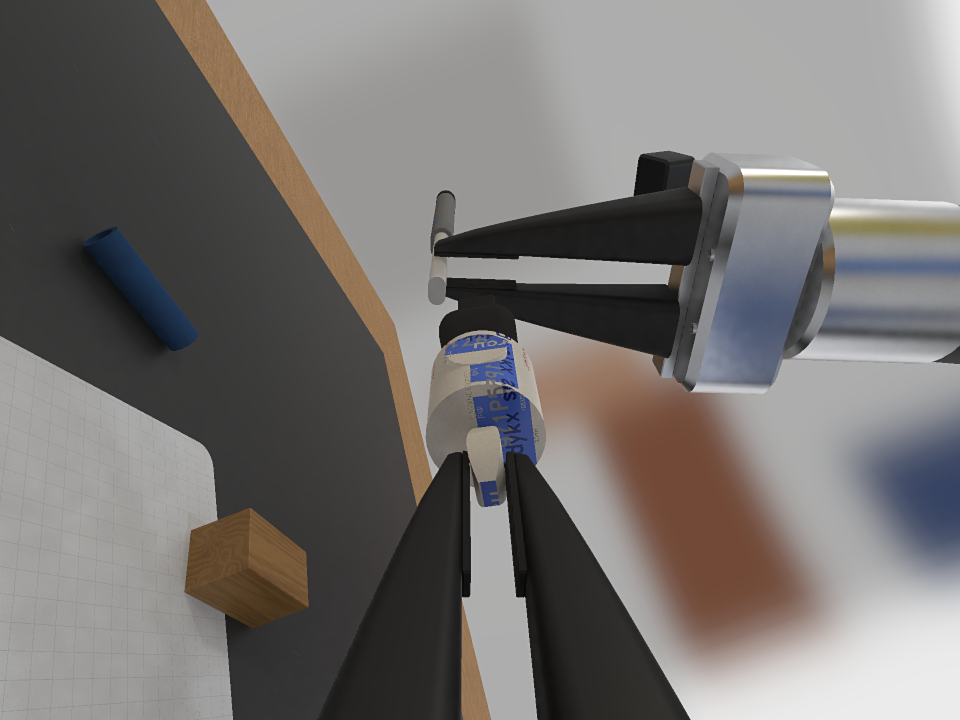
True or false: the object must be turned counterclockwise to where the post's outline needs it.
False
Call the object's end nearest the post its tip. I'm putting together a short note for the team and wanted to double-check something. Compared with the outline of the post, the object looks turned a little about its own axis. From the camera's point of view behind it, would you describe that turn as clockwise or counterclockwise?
Counterclockwise
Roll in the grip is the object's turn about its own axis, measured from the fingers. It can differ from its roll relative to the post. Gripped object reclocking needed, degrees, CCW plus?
-10.2°
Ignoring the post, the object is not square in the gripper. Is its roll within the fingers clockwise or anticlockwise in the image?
Anticlockwise
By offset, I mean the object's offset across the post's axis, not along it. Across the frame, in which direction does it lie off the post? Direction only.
right
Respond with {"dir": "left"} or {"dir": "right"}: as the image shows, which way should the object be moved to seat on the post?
{"dir": "left"}
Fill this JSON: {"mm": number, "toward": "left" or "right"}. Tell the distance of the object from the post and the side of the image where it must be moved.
{"mm": 17.1, "toward": "left"}
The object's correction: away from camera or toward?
Toward the camera.
